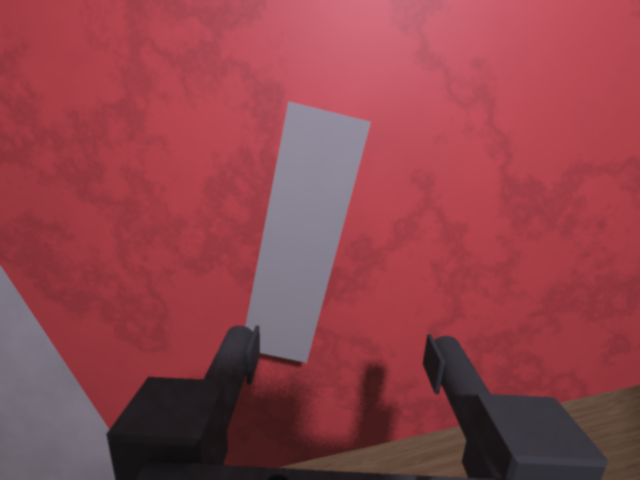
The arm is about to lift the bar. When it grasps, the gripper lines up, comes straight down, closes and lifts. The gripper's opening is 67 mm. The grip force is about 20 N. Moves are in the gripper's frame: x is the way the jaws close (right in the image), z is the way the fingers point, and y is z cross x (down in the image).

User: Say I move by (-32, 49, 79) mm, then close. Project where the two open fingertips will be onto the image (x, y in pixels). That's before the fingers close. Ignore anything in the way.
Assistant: (235, 331) and (335, 336)

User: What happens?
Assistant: It's held firmly, and lifts cleanly.

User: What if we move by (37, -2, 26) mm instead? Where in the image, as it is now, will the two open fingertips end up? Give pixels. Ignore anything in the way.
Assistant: (347, 308) and (487, 314)

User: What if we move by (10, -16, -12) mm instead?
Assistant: (281, 324) and (469, 334)

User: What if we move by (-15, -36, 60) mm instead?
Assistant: (252, 216) and (375, 222)

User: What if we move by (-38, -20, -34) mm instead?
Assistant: (109, 342) and (336, 353)

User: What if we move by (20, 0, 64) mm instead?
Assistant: (314, 278) and (428, 283)

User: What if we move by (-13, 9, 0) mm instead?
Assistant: (229, 357) and (390, 365)

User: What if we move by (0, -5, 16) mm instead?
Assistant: (265, 309) and (415, 316)
